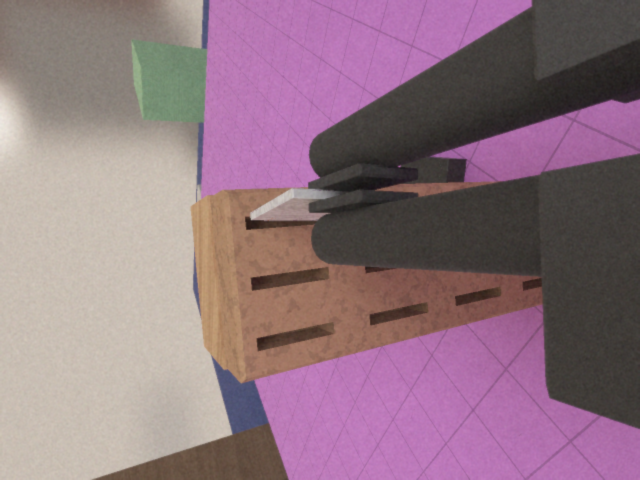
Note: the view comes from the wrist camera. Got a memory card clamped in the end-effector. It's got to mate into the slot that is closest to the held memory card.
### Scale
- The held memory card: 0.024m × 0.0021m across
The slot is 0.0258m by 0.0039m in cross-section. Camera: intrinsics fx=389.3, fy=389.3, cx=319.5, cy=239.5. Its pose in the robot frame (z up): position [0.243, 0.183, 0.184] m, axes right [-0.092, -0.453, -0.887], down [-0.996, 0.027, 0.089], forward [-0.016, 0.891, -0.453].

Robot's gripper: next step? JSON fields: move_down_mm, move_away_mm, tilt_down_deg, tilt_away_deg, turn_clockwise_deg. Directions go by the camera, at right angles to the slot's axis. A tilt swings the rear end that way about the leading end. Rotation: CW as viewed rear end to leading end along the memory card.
{"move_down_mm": 0.8, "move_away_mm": 0.2, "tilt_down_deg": 4, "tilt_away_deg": 0, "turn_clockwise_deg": -4}

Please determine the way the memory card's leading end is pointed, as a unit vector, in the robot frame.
[-0.07, 1.00, -0.01]

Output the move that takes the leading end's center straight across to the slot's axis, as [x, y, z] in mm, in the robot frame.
[-0.8, 0.0, -0.3]
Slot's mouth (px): [286, 220]
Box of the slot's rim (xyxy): [244, 211, 324, 230]
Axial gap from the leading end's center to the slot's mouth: 3.6 mm
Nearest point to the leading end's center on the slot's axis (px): [291, 219]
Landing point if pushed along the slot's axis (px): [285, 217]
